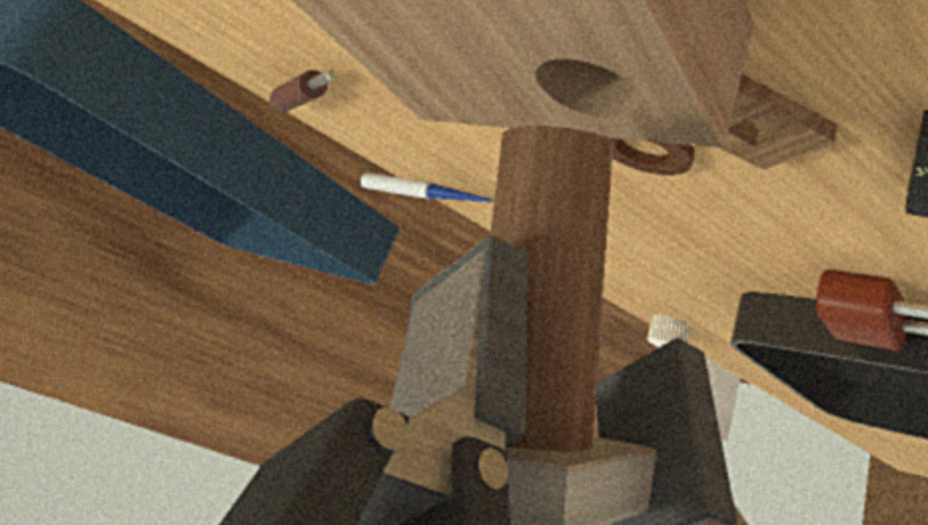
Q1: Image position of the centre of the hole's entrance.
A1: (587, 90)
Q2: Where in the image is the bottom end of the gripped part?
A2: (557, 140)
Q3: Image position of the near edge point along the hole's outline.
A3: (597, 65)
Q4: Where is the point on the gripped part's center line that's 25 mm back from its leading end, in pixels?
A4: (544, 278)
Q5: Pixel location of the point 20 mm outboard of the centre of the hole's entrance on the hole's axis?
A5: (556, 180)
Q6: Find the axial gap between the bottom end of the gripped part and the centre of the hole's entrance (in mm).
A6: 14
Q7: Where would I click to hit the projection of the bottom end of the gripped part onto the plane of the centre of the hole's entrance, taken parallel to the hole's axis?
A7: (579, 79)
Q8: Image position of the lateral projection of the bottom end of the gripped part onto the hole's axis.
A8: (566, 151)
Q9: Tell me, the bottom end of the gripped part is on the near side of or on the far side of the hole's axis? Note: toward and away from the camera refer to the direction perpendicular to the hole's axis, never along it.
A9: Near side
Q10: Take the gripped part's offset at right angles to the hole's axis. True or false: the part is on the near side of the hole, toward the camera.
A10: True
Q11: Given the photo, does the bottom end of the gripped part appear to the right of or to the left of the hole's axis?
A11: Left
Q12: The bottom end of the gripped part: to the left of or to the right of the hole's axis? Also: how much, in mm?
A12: 2 mm left
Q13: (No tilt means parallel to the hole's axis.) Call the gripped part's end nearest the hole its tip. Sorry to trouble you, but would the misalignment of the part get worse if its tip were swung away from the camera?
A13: No
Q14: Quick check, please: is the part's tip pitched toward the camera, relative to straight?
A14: Yes
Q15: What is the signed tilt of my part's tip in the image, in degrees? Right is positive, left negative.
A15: -14°
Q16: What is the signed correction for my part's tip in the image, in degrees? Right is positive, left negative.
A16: 14°
